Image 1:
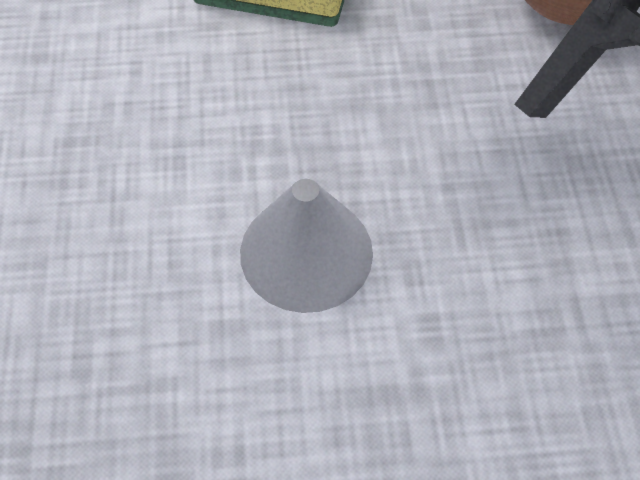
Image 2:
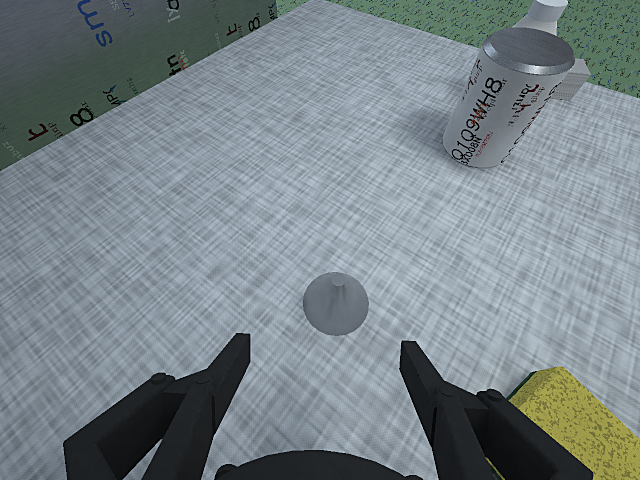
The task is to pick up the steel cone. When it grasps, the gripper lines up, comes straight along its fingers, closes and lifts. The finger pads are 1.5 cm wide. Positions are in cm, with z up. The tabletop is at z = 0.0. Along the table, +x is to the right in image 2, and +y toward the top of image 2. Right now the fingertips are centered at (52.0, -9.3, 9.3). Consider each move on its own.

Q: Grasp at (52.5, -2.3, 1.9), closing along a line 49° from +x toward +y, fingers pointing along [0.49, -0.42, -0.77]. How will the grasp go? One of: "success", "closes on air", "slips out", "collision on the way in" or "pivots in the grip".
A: slips out

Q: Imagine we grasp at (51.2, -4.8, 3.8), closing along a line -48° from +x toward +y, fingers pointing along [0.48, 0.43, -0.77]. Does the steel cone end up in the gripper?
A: No

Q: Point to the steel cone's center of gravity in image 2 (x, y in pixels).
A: (336, 296)

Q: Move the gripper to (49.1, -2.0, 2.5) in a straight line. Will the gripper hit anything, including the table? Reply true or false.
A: true
